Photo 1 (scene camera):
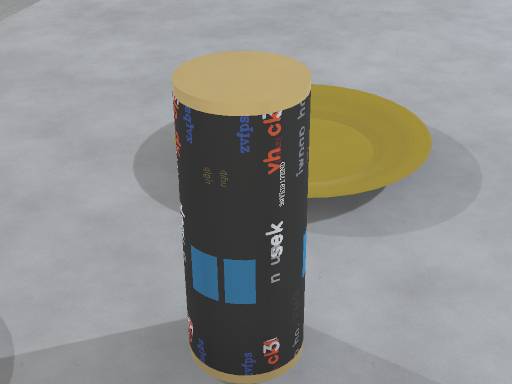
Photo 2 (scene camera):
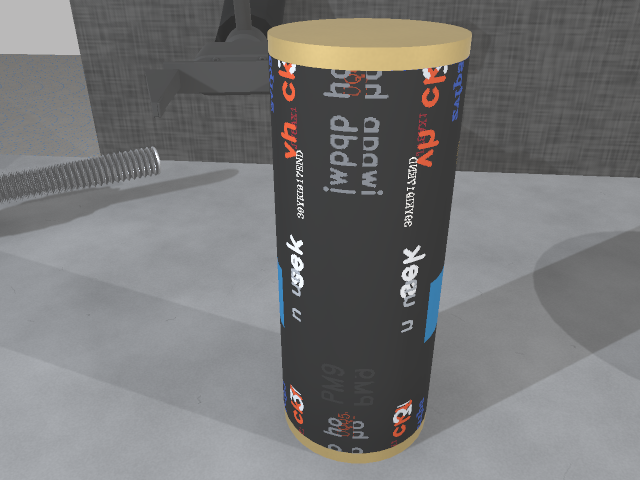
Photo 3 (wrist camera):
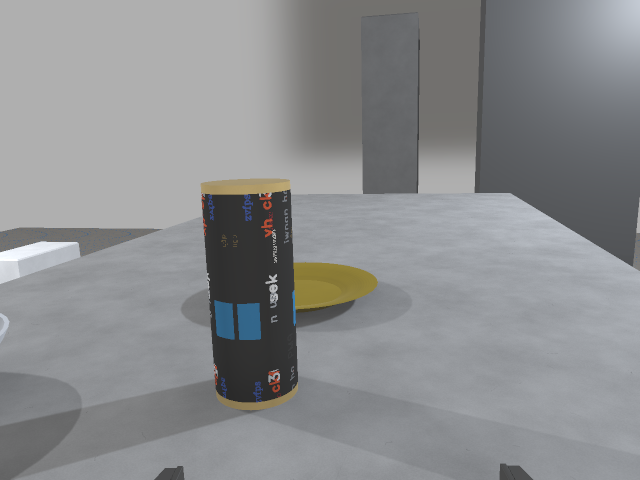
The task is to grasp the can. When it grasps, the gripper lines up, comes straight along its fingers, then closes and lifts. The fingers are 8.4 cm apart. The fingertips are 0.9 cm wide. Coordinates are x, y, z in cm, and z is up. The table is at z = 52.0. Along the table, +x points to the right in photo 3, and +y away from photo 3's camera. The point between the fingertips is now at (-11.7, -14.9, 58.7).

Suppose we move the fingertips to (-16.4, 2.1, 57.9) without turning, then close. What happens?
It's held firmly, and lifts cleanly.

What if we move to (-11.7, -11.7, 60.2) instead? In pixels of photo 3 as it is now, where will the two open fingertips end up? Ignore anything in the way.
(206, 373) and (466, 369)

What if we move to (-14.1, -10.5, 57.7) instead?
(151, 424) and (384, 422)
